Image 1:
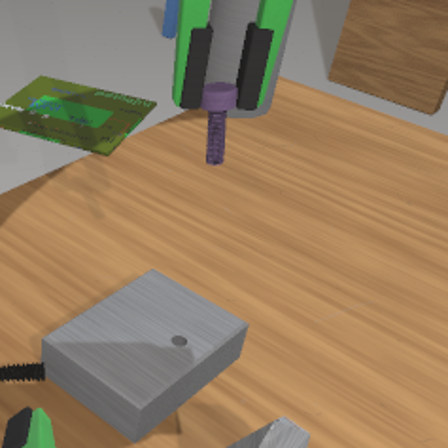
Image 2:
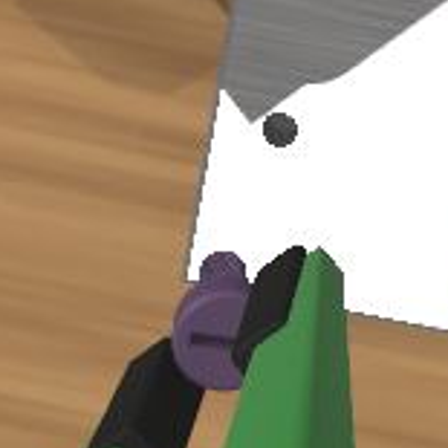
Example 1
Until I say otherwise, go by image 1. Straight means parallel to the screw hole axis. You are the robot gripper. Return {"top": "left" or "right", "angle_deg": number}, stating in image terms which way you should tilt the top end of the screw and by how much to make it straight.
{"top": "right", "angle_deg": 8.1}

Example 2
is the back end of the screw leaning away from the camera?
yes

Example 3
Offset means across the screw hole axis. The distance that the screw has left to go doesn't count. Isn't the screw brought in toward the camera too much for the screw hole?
No
